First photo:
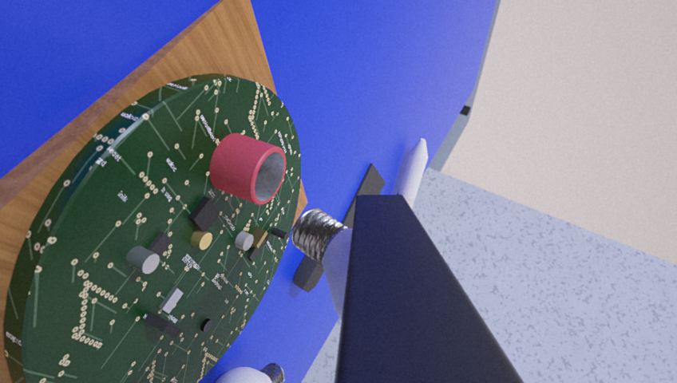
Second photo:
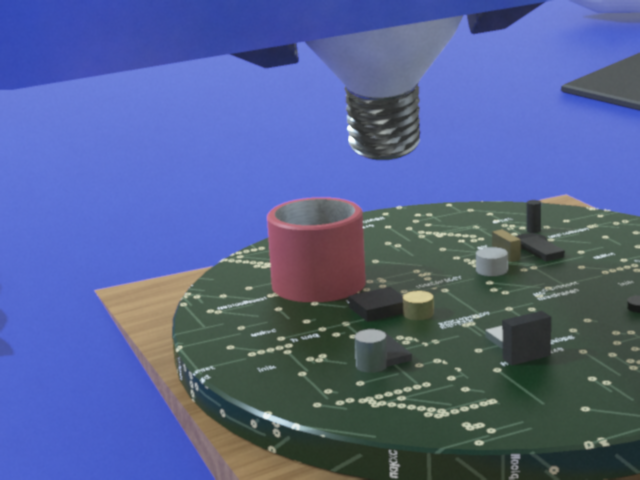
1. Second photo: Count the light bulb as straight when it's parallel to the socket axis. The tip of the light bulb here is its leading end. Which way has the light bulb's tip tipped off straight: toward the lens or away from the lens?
Away from the lens, by 16.9°.
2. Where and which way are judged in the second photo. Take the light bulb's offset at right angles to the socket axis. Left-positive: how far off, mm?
-14.0 mm
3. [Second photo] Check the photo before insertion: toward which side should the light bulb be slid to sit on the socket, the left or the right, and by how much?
The left, 14.0 mm
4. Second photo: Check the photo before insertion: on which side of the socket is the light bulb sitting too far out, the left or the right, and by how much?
The right, 14.0 mm
